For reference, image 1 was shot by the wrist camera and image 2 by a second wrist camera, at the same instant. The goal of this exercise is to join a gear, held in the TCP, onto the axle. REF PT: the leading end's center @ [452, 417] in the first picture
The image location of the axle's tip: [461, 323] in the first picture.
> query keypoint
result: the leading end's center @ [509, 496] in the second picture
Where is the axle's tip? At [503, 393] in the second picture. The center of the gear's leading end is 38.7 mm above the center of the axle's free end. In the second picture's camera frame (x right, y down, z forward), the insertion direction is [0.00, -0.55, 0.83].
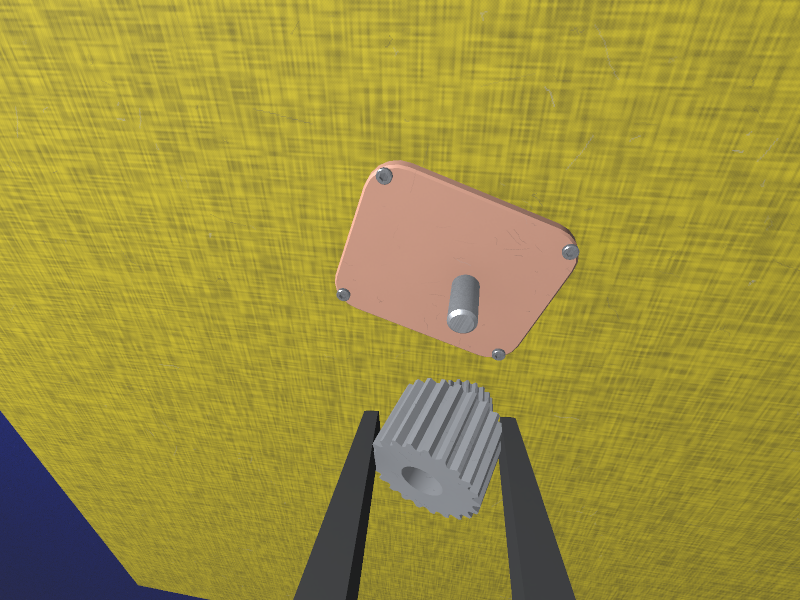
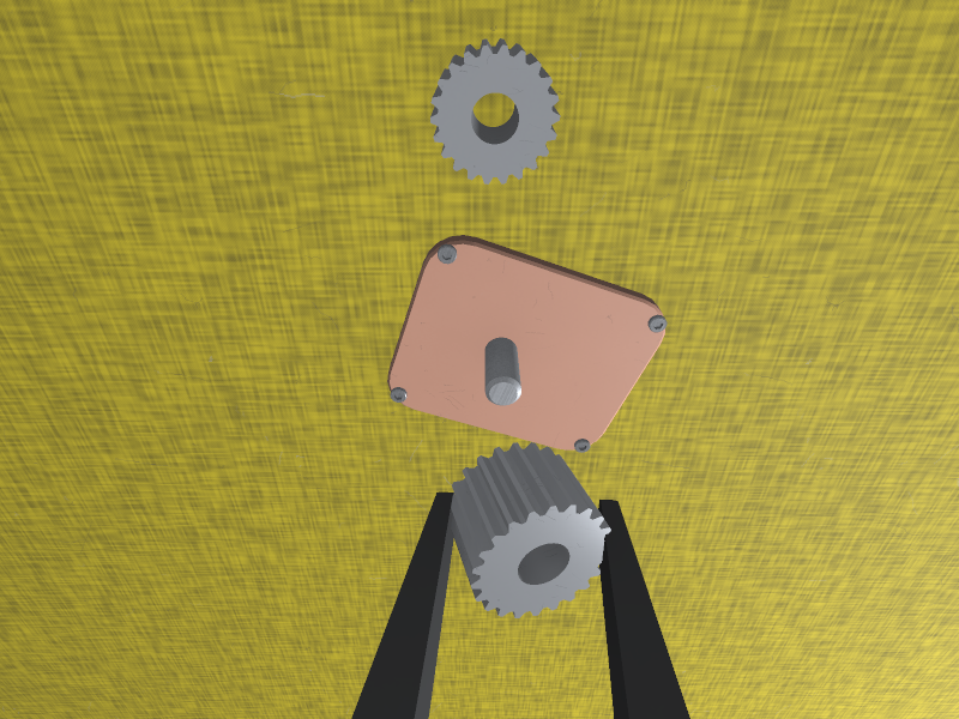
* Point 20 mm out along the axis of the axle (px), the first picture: [457, 366]
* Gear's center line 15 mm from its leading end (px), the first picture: [429, 464]
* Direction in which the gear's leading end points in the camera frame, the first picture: [0.45, -0.60, 0.66]
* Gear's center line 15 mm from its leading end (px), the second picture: [534, 546]
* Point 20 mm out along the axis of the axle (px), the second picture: [506, 441]
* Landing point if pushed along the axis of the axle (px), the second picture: [503, 391]
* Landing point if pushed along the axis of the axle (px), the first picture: [461, 325]
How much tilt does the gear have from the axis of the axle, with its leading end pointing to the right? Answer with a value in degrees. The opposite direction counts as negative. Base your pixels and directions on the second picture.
-17
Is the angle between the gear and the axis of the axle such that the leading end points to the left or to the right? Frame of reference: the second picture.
Left
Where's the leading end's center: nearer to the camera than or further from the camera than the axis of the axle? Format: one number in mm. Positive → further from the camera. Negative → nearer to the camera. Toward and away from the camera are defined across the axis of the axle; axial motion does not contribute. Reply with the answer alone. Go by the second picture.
-1
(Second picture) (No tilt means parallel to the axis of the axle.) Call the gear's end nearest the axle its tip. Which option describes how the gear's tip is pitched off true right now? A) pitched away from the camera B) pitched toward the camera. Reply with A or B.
A
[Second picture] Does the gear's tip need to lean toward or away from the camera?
It needs to lean toward the camera.
